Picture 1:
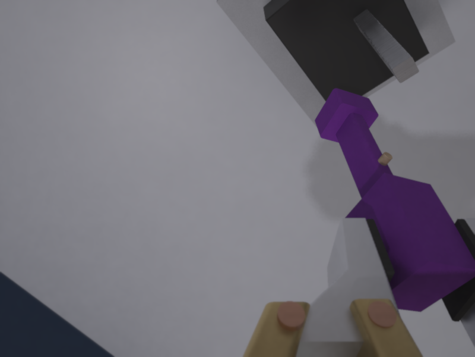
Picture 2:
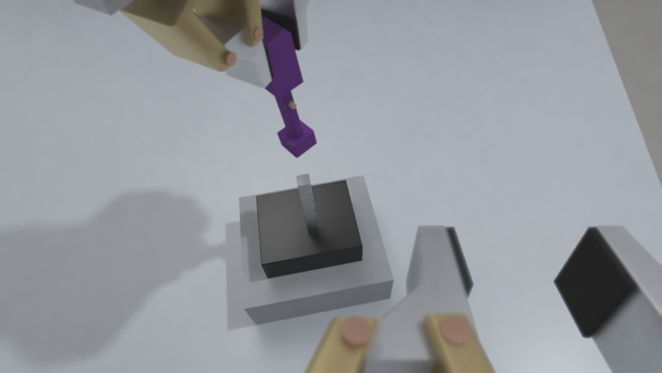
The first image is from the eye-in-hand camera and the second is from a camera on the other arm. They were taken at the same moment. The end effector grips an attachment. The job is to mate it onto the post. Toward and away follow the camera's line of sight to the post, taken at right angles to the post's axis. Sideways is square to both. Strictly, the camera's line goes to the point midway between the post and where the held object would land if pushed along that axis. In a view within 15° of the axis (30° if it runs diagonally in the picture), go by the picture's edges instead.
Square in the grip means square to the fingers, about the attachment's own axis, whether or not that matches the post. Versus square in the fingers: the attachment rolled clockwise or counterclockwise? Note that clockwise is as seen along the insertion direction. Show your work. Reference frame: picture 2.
Across its leading end, its midline runs from [288, 151] to [309, 136]
Square in the fingers, that would run from [292, 153] to [306, 134]
So it's rolled about 20° clockwise
Final answer: clockwise

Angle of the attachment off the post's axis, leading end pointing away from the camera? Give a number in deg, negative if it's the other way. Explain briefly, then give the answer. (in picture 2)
Leading end at [299, 143]
50 mm back along its center line: [274, 69]
If it were straight, that would be at [284, 67]
The difference has a component of 0.1 px away from the camera
At about 1.45 px/mm, that's 0.1 / 1.45 = 0.1 mm
Its tail end leans asin(0.1 / 50) = 0° that way
Final answer: 0

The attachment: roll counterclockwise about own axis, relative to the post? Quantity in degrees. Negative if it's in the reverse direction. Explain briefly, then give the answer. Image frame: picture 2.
Across its leading end, its midline runs from [288, 151] to [309, 136]
Matched to the post, that would run from [286, 147] to [312, 140]
So it's rolled about 31° counterclockwise
Final answer: 31

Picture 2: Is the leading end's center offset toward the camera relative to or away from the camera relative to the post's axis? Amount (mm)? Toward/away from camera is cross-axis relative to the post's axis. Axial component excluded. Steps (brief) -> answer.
Picture 2: leading end at [299, 143], post at [303, 179]
Picture 1: leading end at [341, 110], post at [405, 70]
Let g be the gap along the axis, d the offset away from picture 2's camera, and s the offset to the right in picture 2
s ≈ 1.4 mm
In picture 2 it looks 19.4 mm out along the axis: 0.6 g + 0.8 d = 19.4
In picture 1 it looks -22.9 mm across the axis (right is positive): -0.99 d + 0.13 s = -22.9
Solving: g = 1.2 mm, d = 23.3 mm
Final answer: away, 23.3 mm

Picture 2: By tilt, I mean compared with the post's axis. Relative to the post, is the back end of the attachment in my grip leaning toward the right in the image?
No
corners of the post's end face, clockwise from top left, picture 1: [391, 69], [411, 56], [419, 71], [400, 83]
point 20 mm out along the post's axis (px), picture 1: [430, 100]
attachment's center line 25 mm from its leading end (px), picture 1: [363, 157]
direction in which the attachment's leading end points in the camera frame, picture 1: [-0.05, -0.70, 0.71]
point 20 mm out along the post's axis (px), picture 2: [298, 154]
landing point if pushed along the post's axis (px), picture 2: [299, 145]
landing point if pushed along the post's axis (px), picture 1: [340, 108]

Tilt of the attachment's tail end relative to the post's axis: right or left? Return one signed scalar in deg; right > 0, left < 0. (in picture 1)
0
